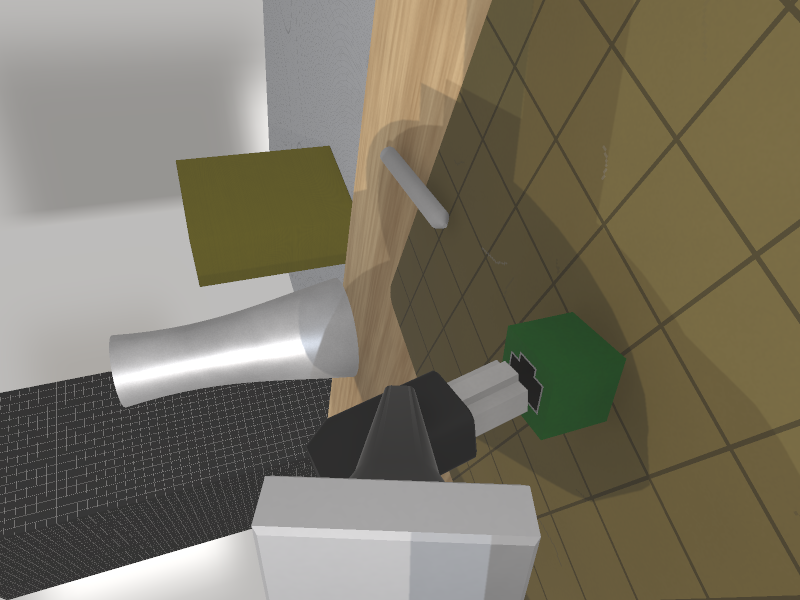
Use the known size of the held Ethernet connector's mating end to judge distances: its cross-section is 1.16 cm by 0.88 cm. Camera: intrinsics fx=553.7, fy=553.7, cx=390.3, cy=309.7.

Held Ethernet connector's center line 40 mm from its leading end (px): (351, 462)
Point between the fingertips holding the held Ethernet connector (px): (398, 427)
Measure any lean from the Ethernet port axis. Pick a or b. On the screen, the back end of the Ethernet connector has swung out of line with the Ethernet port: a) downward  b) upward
a
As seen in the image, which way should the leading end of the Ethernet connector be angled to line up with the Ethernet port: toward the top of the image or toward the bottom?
bottom
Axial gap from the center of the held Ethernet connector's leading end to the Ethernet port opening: 0.29 cm
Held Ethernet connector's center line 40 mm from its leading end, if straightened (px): (341, 427)
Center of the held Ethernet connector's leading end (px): (512, 384)
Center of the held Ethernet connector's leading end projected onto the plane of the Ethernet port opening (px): (523, 381)
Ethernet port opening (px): (524, 381)
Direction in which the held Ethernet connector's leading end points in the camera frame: [0.89, -0.37, 0.27]
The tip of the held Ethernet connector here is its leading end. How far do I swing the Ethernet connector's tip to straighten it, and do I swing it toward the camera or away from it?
3°, away from the camera
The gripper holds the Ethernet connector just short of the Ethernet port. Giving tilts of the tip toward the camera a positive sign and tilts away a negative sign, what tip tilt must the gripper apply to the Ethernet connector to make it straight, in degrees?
-3°
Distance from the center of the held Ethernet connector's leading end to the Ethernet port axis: 0.01 cm
